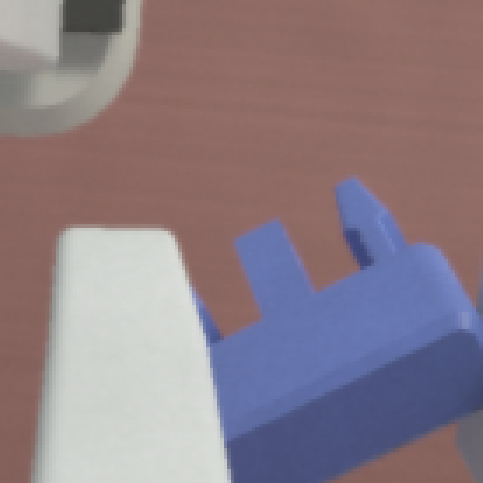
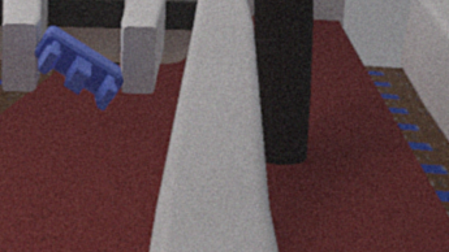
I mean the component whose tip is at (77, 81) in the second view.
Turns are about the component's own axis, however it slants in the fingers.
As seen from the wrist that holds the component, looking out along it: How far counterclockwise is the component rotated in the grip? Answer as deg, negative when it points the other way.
32
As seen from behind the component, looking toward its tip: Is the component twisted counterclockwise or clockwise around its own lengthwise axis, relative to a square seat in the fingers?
counterclockwise
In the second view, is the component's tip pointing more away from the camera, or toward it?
toward
